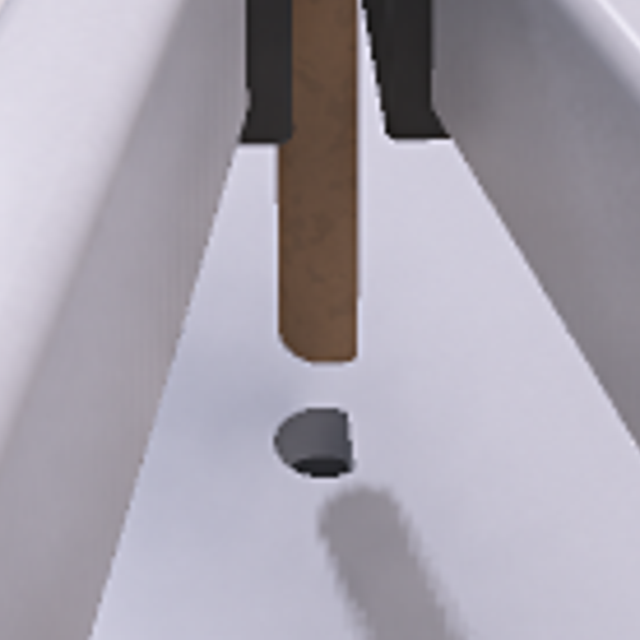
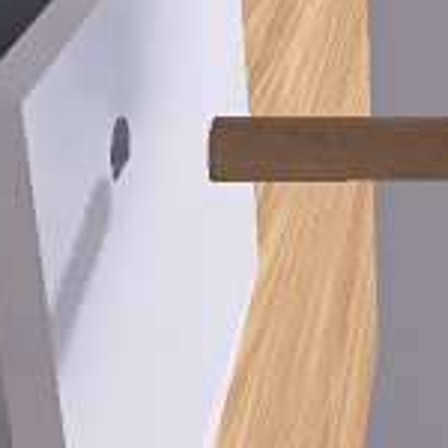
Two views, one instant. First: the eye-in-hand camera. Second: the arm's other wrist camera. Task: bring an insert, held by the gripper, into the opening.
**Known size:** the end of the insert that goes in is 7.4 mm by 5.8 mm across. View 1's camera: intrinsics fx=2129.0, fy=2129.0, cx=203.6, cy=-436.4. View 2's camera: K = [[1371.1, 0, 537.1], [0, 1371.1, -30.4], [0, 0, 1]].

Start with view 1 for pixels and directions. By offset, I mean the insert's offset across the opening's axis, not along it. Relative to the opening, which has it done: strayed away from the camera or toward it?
away
